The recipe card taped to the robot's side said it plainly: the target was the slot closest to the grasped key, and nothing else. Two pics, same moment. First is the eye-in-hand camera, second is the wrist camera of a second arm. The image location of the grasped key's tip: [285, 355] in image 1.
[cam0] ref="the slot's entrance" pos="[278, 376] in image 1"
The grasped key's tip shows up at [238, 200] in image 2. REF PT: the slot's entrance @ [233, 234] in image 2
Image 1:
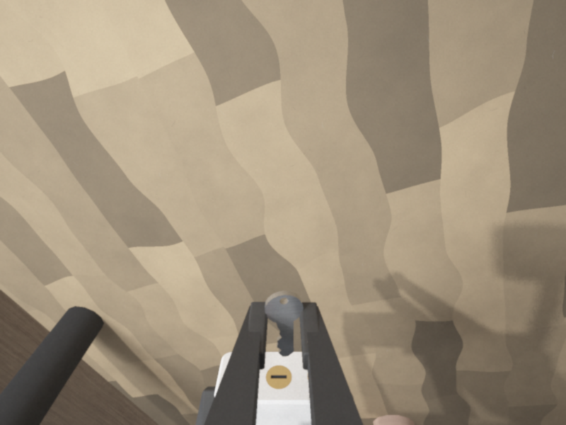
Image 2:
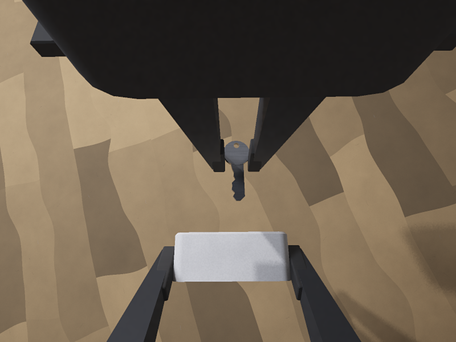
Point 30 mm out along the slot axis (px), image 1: [277, 339]
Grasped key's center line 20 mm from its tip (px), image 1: [284, 328]
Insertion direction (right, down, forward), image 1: [0.01, 0.89, 0.45]
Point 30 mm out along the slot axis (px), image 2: [232, 189]
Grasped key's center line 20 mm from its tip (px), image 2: [237, 172]
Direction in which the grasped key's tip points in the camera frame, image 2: [0.02, 0.95, -0.32]
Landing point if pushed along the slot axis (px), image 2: [239, 233]
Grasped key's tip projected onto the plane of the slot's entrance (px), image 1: [285, 381]
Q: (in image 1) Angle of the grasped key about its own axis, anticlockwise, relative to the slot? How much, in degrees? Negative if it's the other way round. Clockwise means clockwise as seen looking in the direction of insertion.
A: 6
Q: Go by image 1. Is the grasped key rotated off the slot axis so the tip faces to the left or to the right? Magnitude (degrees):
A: 1° right
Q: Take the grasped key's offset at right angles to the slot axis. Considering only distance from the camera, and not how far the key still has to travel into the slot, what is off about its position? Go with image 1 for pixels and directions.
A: It is too close to the camera
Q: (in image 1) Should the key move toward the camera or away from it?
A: away
